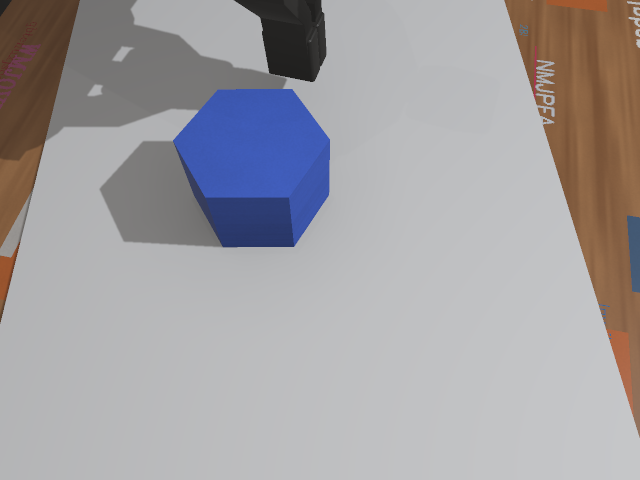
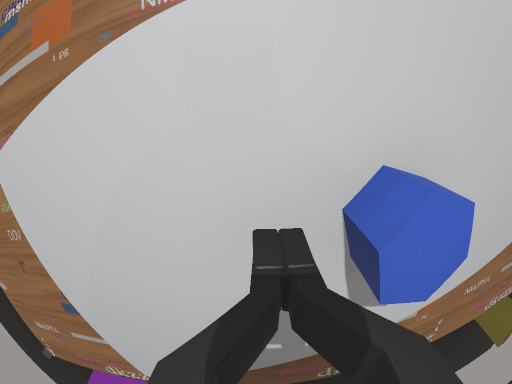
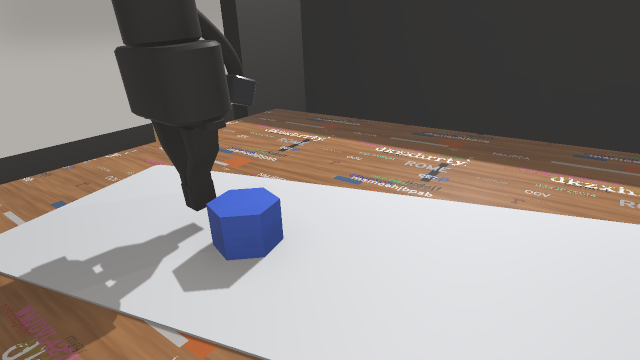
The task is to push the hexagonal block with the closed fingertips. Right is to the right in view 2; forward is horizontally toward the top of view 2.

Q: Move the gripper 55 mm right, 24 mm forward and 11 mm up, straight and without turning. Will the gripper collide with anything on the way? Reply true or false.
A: true

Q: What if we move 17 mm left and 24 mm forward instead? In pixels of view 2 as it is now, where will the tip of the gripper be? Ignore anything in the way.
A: [228, 190]

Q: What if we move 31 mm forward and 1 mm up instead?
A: [280, 171]

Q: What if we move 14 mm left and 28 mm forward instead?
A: [238, 181]

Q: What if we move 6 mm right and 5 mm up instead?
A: [295, 257]

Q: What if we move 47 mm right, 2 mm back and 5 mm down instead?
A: [379, 243]
